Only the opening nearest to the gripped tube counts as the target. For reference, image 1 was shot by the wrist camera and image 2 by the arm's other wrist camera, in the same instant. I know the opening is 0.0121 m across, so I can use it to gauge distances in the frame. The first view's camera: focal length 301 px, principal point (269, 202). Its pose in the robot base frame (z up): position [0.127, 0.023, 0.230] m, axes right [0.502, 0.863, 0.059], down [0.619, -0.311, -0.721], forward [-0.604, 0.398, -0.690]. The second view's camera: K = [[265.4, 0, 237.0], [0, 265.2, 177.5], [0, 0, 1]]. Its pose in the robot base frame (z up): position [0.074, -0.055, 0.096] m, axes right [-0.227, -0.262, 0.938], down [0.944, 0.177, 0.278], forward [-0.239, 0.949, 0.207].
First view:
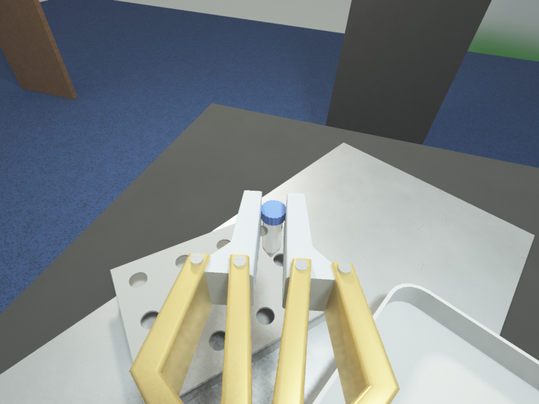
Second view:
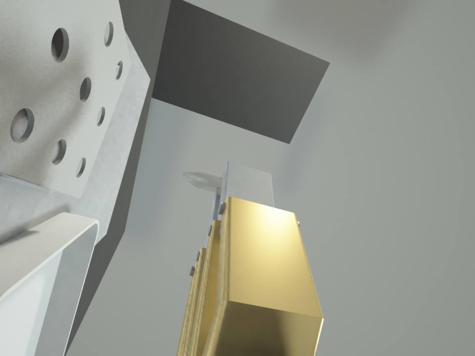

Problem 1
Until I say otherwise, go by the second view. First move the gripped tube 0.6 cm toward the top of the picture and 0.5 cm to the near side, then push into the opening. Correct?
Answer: Not yet. That move goes the wrong way. Shift the gripped tube 0.6 cm toward the bottom of the picture and 0.5 cm to the near side. Then slide it straight in.
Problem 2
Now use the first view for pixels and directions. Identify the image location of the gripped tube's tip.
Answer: (270, 255)
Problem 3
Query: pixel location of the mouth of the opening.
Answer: (265, 315)
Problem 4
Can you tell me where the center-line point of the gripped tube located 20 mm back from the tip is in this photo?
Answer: (272, 231)
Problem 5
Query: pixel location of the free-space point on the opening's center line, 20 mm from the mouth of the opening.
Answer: (267, 300)
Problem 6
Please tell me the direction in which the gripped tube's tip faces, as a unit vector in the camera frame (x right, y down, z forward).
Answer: [-0.03, 0.72, 0.69]
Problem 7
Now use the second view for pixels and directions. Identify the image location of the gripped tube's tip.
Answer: (182, 174)
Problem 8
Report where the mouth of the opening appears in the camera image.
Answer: (59, 152)
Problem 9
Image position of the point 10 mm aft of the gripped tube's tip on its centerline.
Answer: (201, 179)
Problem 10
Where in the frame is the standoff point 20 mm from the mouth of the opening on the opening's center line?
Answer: (106, 165)
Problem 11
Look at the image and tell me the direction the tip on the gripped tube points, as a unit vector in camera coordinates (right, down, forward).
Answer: [-0.95, -0.26, -0.19]
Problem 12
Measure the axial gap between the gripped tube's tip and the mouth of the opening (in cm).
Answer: 5.5
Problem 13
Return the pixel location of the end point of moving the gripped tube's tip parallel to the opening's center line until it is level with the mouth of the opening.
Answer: (68, 141)
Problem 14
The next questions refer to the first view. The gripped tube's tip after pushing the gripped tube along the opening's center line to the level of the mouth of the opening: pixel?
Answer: (265, 304)
